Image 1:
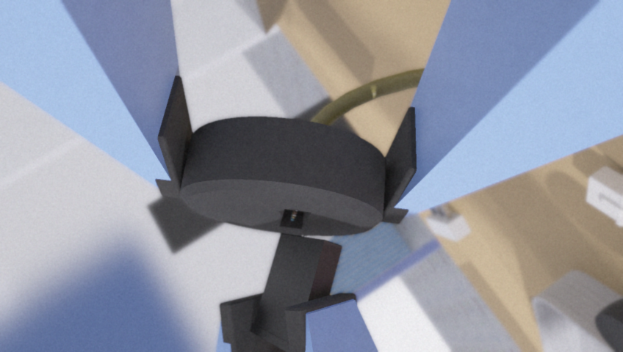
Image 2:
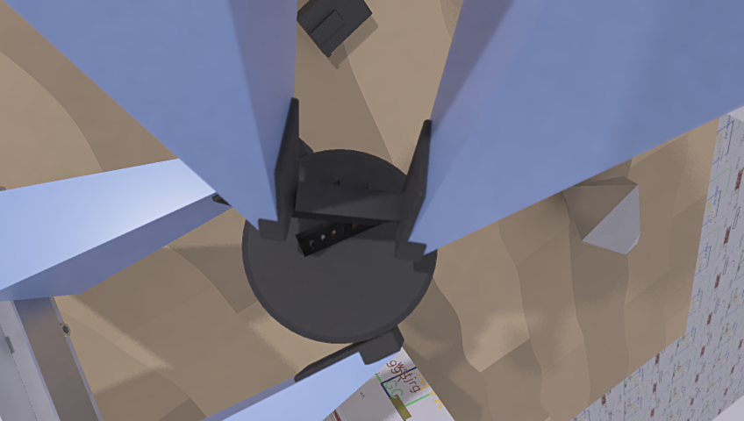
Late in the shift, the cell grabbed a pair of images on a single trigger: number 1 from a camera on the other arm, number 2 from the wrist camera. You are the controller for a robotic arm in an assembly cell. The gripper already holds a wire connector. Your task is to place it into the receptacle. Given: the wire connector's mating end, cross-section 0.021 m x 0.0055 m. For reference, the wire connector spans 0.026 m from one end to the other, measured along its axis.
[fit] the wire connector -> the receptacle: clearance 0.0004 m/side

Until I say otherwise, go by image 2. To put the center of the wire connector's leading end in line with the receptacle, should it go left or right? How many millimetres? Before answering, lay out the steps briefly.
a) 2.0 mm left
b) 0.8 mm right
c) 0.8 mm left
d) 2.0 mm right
Leading end at x=331, y=210, receptacle at x=339, y=229
Gap along the axis ≈ 4.2 mm
Pushed straight in, it lands at x=331, y=213
Its miss has a component of 7.8 px left
Scale that way ≈ 3.93 px/mm
Offset = 7.8 / 3.93 = 2.0 mm
So: d
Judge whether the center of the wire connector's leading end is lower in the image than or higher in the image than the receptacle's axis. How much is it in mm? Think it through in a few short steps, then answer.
Leading end at x=331, y=210, receptacle at x=339, y=229
Gap along the axis ≈ 4.2 mm
Pushed straight in, it lands at x=331, y=213
Its miss has a component of 15.7 px toward the top of the picture
Scale that way ≈ 3.88 px/mm
Offset = 15.7 / 3.88 = 4.0 mm
So: higher, 4.0 mm
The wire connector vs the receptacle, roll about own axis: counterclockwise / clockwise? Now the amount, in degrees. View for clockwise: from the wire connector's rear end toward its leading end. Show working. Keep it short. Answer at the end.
Across its leading end, its midline runs from x=330, y=221 to x=332, y=199
Matched to the receptacle, that would run from x=336, y=220 to x=327, y=200
So it's rolled about 28° clockwise
So: clockwise, 28°
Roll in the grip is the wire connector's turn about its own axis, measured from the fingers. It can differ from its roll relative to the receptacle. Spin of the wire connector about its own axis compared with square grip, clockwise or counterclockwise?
counterclockwise
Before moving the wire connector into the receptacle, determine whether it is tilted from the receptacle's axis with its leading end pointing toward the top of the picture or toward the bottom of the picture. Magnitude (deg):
up, 6°
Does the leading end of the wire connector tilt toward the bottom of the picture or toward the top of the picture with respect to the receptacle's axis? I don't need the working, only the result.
up
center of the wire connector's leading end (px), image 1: x=309, y=238
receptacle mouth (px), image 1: x=294, y=219
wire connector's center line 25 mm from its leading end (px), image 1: x=281, y=339
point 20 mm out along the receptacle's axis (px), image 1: x=284, y=301
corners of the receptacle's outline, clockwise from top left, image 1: x=284, y=208, x=311, y=212, x=301, y=229, x=279, y=226
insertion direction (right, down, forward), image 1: [0.11, -0.95, 0.30]
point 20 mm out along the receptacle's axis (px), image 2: x=340, y=216
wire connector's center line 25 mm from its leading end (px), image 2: x=350, y=202
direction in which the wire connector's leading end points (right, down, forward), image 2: [-0.23, 0.07, 0.97]
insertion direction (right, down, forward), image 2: [-0.07, 0.17, 0.98]
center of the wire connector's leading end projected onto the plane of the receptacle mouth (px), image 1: x=311, y=222
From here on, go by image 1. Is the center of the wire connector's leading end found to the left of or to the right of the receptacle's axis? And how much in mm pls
right, 4.5 mm
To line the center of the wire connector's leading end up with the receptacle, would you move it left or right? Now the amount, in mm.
left, 4.5 mm
